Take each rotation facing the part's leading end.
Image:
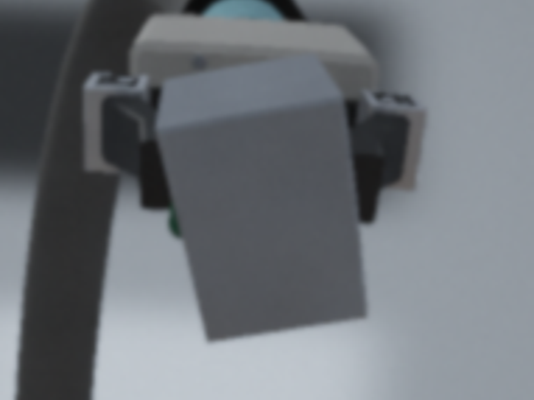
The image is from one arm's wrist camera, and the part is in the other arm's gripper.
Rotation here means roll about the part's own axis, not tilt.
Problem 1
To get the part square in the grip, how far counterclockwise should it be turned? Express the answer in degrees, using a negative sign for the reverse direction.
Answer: -14
